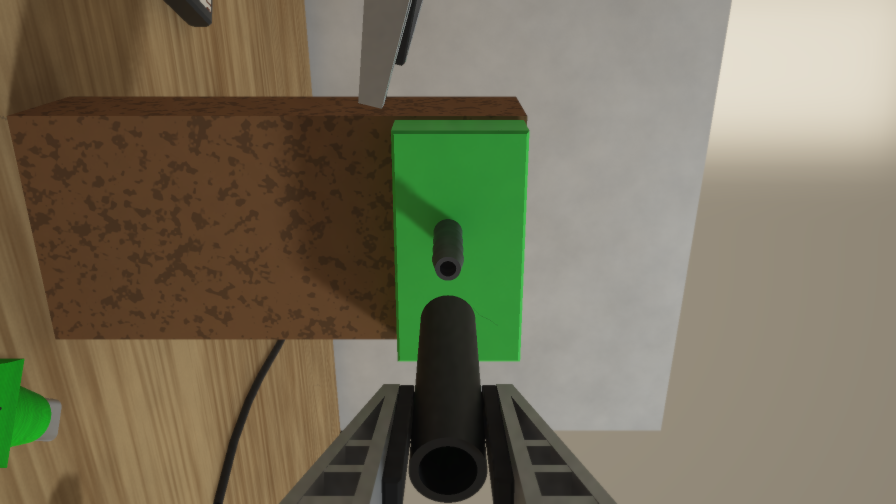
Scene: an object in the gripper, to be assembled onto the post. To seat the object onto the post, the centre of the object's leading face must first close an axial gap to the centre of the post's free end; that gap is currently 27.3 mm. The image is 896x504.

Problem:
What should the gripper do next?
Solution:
It's lined up and straight, so guide it straight on.
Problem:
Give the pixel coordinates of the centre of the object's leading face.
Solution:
(448, 319)
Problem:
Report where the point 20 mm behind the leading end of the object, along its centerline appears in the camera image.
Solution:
(448, 369)
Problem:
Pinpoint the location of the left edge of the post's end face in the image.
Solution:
(435, 268)
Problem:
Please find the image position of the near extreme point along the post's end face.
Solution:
(448, 256)
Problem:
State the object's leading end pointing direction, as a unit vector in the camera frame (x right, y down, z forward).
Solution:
[0.00, -0.36, 0.93]
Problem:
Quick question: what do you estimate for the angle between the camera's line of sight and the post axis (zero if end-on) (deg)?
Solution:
22 degrees
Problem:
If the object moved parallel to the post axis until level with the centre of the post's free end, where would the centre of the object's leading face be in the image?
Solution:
(448, 268)
